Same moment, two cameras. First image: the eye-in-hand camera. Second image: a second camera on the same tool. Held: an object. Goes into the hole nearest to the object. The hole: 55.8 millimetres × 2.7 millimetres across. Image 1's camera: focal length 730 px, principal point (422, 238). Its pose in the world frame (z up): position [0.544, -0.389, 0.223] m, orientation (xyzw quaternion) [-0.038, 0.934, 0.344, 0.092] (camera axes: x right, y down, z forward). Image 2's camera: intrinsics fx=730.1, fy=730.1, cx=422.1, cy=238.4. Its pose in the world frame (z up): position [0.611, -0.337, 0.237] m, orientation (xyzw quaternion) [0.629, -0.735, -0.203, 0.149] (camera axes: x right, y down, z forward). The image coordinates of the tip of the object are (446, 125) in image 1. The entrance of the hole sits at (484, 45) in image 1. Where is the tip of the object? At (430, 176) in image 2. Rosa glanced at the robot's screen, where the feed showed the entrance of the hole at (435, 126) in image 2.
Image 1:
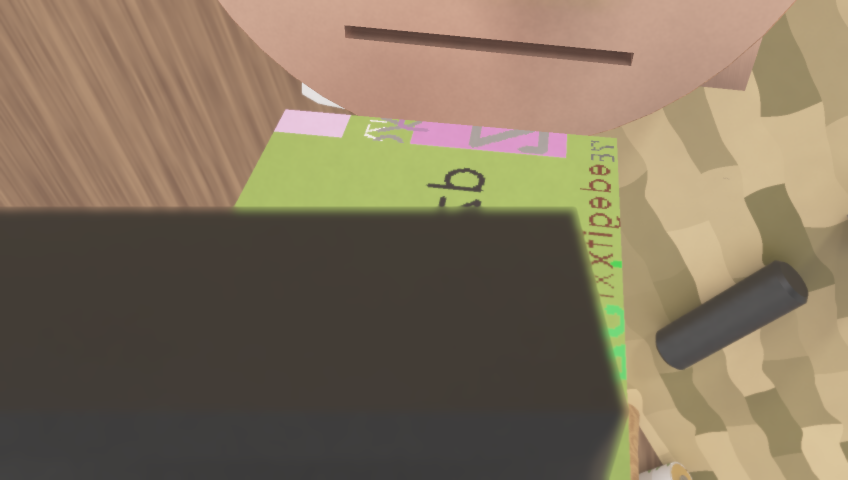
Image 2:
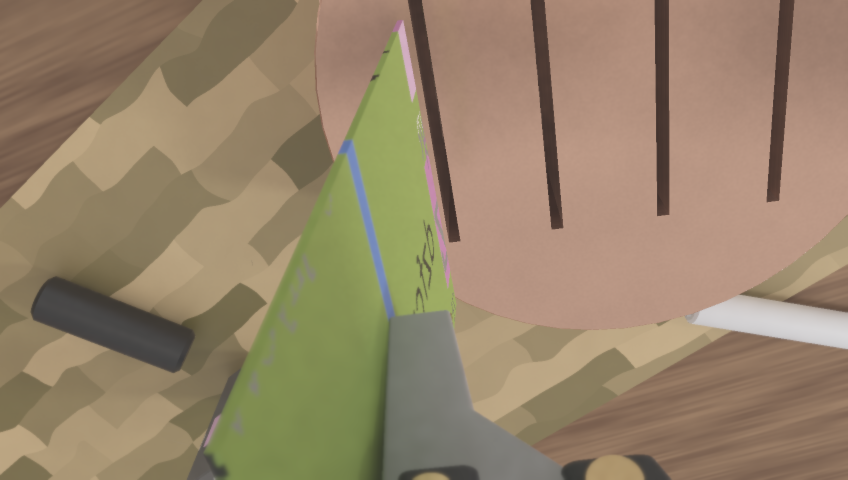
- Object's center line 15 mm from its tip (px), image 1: (432, 183)
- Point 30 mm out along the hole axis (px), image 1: (459, 126)
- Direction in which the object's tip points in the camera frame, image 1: [0.16, -0.69, 0.71]
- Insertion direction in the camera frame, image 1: [0.20, -0.64, 0.75]
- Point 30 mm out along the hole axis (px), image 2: (432, 187)
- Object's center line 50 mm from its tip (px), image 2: (393, 375)
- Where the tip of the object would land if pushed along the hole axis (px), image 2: (433, 117)
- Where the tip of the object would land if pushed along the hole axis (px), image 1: (473, 44)
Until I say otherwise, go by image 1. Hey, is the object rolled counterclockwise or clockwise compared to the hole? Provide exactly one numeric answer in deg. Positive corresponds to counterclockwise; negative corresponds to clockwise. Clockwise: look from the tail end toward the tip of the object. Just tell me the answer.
0
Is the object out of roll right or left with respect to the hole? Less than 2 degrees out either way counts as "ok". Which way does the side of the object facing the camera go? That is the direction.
ok
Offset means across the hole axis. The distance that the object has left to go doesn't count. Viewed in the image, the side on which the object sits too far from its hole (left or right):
Left
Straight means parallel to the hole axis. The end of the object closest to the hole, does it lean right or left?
It leans left.
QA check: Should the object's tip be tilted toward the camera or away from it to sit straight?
The tip should be tilted 3° away from the camera.
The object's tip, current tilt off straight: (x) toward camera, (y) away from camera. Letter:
x
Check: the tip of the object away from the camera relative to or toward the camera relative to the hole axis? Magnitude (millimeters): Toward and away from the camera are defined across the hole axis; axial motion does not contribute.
Away, 1 mm
